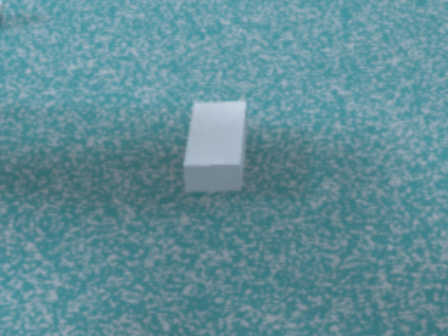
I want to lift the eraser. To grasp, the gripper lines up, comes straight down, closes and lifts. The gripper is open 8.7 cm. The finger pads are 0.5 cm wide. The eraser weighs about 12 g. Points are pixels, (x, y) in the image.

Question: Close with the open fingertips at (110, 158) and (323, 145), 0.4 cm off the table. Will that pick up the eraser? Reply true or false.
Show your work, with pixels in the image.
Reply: Way in: clear.
The fingers overlap it by 0.8 cm from their tips.
Width at the pads: 2.1 cm
Once gripped, the pads press on it about 5° from head-on.
Weight: about 12 g
Center of mass: (217, 145), 0.3 cm horizontally from the middle of where it's gripped
The pads can hold that.
Answer: true
